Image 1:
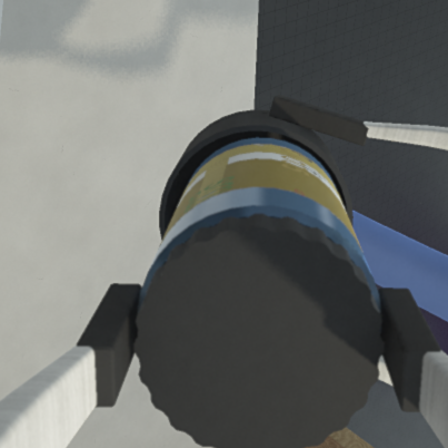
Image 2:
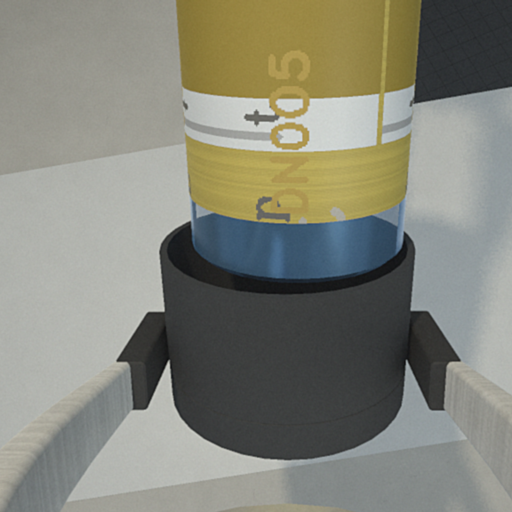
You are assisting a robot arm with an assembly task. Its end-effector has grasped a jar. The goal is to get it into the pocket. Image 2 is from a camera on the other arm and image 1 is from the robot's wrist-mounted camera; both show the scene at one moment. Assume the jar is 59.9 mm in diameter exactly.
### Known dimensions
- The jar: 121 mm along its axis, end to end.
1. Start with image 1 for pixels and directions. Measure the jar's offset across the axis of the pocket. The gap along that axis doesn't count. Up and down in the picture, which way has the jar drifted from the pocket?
Up
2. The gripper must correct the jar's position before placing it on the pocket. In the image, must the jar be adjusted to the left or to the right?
To the left
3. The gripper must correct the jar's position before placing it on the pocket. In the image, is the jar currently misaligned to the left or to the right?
To the right
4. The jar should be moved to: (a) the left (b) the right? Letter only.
a
